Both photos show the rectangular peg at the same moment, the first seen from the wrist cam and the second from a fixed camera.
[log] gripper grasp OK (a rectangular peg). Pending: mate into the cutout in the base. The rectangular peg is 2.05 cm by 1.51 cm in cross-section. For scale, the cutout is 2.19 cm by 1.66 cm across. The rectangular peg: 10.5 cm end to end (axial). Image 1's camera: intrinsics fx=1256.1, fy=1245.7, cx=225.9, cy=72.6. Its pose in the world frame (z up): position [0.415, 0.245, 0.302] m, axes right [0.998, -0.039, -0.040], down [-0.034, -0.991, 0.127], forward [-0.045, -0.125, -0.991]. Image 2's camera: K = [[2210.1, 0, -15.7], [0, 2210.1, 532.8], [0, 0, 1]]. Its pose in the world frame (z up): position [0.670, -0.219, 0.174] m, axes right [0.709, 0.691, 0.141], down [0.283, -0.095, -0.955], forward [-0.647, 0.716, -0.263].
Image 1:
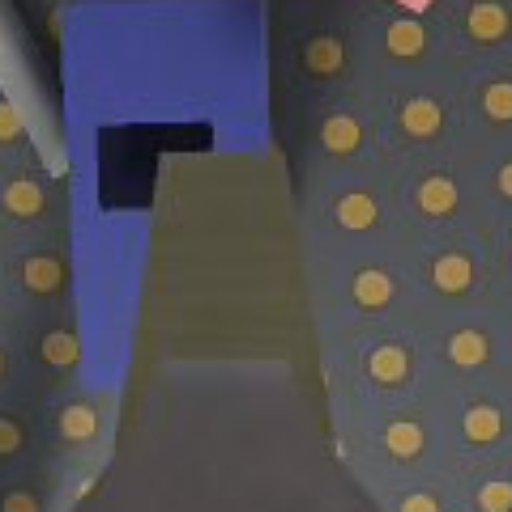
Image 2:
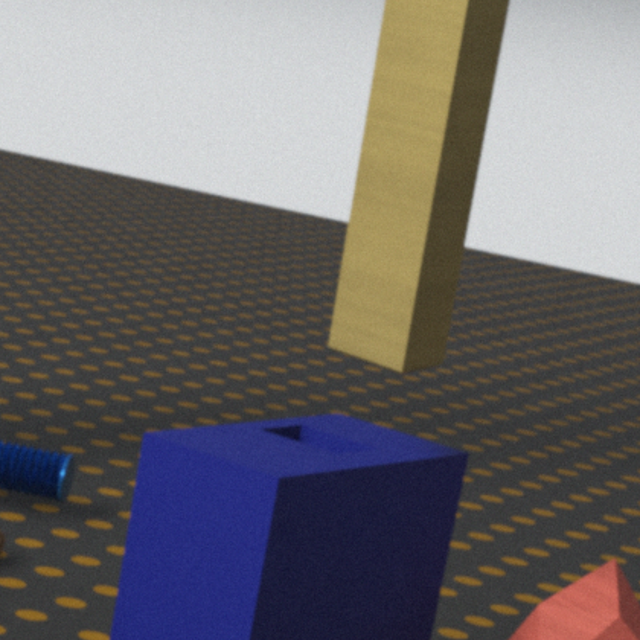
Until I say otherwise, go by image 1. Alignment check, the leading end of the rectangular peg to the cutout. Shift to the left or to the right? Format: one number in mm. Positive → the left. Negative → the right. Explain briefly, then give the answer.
Tip at x=222, y=192, cutout at x=155, y=166
Gap along the axis ≈ 22.2 mm
Pushed straight in, it lands at x=227, y=166
Its miss has a component of 72.5 px to the right
Scale that way ≈ 5.34 px/mm
Offset = 72.5 / 5.34 = 13.6 mm
So: 13.6

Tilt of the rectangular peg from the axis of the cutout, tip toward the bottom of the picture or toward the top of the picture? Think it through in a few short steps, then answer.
Tip at x=222, y=192
50 mm back along its center line: x=223, y=312
If it were straight, that would be at x=206, y=277
The difference has a component of 35.2 px toward the bottom of the picture
At about 7.4 px/mm, that's 35.2 / 7.4 = 4.8 mm
Its back end leans asin(4.8 / 50) = 6° that way, so its tip points toward the top of the picture
So: Up

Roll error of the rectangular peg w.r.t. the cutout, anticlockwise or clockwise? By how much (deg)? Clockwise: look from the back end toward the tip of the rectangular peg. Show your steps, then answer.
Across its tip, its midline runs from x=167, y=193 to x=278, y=192
Matched to the cutout, that would run from x=167, y=194 to x=278, y=190
So it's rolled about 2° clockwise
So: Clockwise, 2°
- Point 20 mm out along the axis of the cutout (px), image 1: x=144, y=189
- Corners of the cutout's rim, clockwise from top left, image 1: x=94, y=124, x=211, y=121, x=215, y=207, x=99, y=210
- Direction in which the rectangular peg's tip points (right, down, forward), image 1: [-0.01, -0.22, 0.98]
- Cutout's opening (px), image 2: x=318, y=439
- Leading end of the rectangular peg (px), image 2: x=384, y=358
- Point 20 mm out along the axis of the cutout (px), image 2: x=334, y=353
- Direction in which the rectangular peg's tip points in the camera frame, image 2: [-0.10, 0.93, 0.36]
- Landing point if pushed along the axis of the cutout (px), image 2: x=366, y=454

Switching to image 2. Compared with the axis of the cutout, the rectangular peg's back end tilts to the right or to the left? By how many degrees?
Left, 1°

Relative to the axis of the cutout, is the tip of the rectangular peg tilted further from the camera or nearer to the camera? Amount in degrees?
Further, 6°

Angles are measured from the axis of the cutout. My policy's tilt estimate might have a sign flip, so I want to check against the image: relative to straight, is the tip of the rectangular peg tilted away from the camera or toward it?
The tip is tilted away from the camera.
